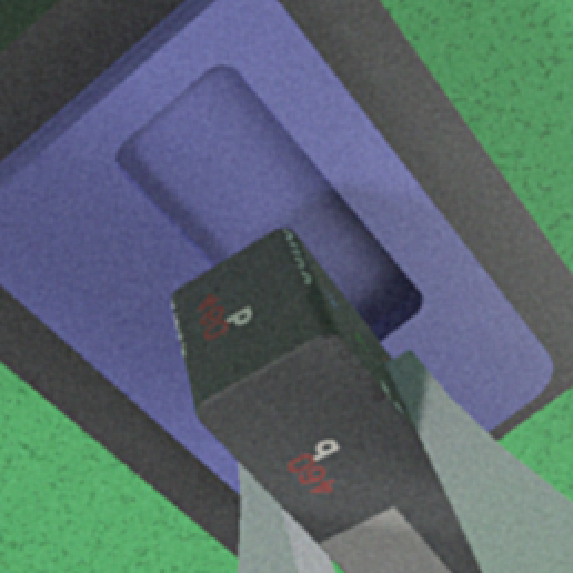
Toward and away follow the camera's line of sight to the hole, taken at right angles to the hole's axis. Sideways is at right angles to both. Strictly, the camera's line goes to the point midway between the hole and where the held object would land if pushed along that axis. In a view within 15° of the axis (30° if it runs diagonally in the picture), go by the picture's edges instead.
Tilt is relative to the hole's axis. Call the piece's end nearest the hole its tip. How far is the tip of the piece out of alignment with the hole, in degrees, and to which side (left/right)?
9 degrees, right
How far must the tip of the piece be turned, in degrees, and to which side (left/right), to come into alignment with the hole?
9 degrees, left
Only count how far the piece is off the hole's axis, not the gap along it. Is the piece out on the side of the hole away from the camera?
Yes
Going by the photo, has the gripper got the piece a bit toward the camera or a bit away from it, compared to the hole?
A bit away from the camera, 16.0 mm.
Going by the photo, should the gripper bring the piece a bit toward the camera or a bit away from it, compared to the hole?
A bit toward the camera, 16.0 mm.
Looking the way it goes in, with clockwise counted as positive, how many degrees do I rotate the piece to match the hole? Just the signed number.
-3
